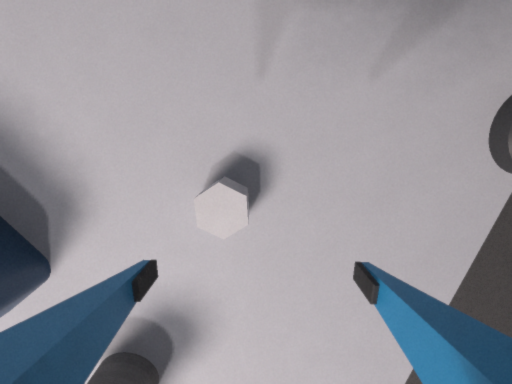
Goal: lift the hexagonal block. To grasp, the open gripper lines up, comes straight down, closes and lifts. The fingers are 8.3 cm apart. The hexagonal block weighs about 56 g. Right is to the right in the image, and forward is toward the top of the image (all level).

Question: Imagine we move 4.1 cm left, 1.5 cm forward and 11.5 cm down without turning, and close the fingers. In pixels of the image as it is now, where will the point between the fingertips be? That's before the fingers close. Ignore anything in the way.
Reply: [211, 182]

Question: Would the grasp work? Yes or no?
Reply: No
